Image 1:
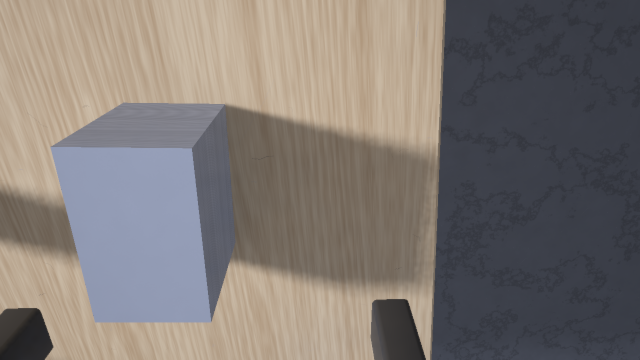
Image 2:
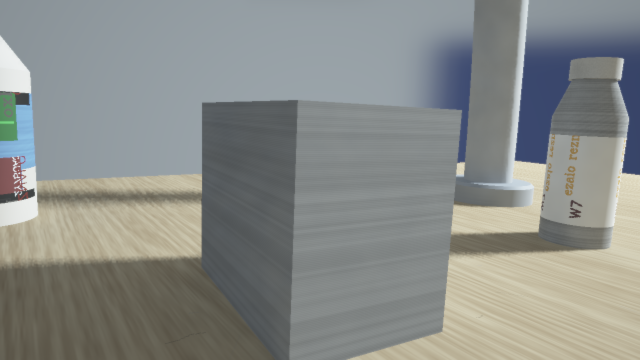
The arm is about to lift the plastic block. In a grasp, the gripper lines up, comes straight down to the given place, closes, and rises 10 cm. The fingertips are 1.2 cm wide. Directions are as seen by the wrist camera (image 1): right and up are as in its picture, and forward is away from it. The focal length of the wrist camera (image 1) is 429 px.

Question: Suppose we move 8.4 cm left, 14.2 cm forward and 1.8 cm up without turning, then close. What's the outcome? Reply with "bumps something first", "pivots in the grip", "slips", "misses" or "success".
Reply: bumps something first
